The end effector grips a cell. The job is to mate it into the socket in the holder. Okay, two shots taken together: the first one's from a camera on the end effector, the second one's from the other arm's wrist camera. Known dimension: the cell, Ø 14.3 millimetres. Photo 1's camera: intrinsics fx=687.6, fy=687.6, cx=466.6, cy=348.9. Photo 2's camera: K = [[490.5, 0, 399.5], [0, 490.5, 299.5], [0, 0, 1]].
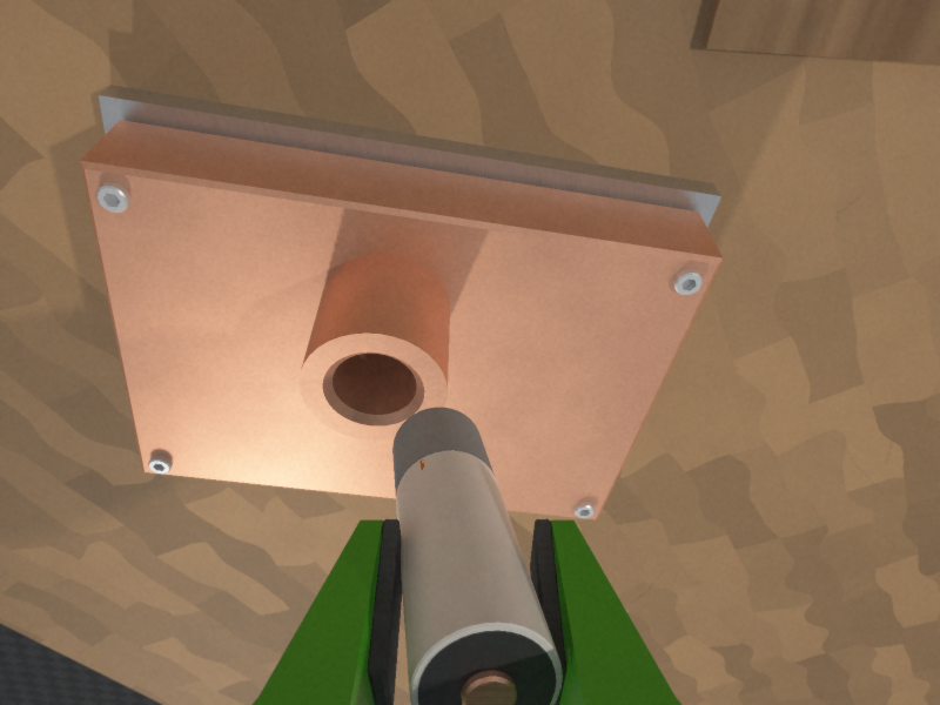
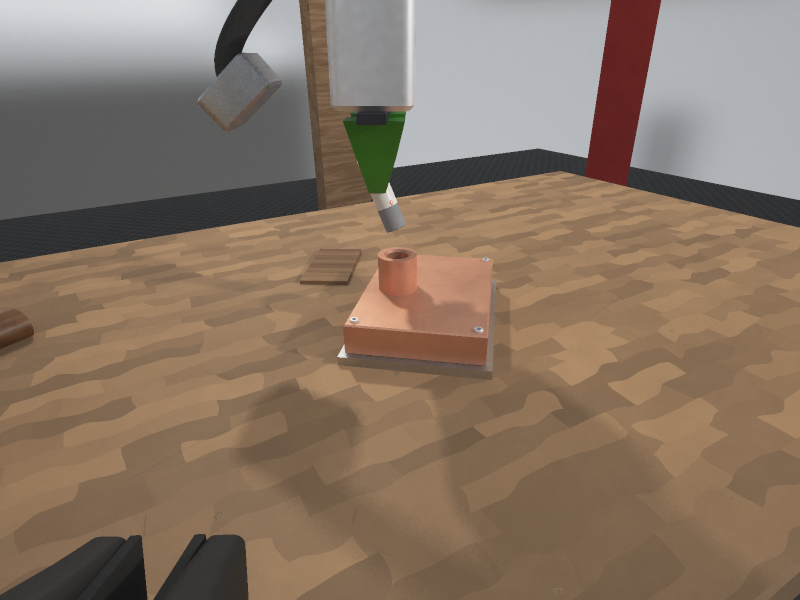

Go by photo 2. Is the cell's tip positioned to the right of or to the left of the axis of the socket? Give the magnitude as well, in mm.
0.2 mm left
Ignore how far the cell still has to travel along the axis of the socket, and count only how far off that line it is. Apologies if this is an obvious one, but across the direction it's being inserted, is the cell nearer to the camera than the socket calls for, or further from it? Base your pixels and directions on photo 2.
further
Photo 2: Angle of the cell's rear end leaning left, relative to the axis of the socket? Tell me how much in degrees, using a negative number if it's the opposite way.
21
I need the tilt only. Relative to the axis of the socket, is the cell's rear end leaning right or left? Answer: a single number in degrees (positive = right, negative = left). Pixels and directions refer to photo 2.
-21
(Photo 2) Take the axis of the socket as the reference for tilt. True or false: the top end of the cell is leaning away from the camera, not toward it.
True
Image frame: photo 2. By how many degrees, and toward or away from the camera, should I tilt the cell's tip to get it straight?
9 degrees, away from the camera.
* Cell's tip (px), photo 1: [437, 447]
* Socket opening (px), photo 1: [373, 390]
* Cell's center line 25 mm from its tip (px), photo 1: [455, 535]
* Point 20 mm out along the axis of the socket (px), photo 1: [360, 480]
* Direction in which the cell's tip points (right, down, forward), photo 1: [-0.13, -0.31, 0.94]
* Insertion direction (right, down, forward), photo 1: [0.00, -0.64, 0.77]
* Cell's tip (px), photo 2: [396, 228]
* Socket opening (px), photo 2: [397, 254]
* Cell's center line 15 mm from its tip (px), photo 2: [387, 207]
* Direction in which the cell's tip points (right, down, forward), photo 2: [0.38, 0.88, 0.28]
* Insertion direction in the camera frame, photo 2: [0.02, 0.89, 0.45]
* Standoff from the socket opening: 13.8 mm
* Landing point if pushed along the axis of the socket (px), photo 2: [396, 247]
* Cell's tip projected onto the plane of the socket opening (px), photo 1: [439, 388]
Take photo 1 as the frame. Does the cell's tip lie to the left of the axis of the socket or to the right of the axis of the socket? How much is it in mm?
11.5 mm right
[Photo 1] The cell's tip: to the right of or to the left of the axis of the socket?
Right
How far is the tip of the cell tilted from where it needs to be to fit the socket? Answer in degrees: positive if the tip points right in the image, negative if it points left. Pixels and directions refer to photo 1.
-5°
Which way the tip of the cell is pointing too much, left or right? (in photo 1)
It points too much to the left.
